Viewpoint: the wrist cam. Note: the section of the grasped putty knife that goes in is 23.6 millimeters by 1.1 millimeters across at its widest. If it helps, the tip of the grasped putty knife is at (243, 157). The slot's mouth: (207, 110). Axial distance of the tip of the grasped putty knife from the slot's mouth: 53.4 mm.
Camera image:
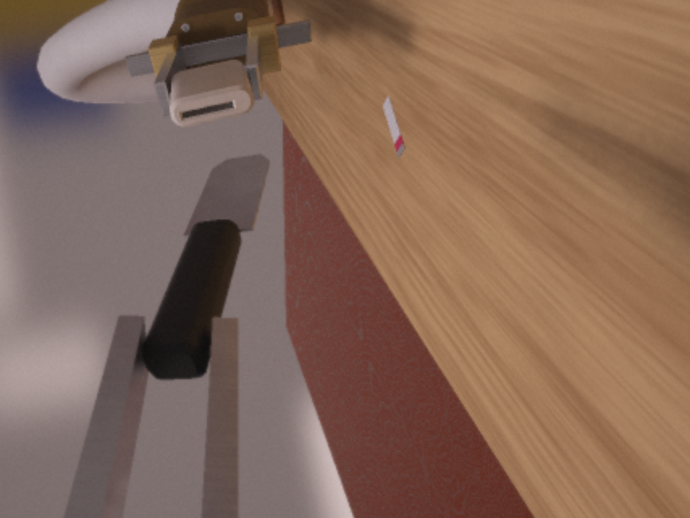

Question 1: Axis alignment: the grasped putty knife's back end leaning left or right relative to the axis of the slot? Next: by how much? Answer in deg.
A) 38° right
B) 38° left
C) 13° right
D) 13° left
D

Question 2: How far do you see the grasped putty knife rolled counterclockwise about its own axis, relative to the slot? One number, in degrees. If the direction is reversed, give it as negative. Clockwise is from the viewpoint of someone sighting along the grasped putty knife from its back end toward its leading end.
2

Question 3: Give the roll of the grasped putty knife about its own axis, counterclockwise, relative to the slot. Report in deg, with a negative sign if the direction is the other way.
2

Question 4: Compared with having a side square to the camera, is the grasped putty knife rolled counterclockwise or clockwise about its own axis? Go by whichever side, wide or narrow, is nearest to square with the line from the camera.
counterclockwise

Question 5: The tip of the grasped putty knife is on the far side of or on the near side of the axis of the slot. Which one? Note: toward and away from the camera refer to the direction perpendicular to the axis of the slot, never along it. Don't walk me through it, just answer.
far side

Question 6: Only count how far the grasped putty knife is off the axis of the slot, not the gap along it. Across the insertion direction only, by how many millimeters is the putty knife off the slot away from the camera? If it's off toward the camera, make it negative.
+2 mm

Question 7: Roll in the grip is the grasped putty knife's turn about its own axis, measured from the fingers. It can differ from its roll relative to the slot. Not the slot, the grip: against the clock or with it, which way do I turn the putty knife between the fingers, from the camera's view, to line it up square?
with

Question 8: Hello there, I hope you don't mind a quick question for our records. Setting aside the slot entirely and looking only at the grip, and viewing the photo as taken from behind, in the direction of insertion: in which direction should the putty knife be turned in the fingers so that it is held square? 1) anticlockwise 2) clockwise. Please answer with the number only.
2
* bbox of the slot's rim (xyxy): [181, 101, 234, 119]
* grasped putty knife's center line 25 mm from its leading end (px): (233, 185)
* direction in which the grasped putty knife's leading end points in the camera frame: [0.18, -0.58, 0.79]
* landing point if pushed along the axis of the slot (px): (234, 110)
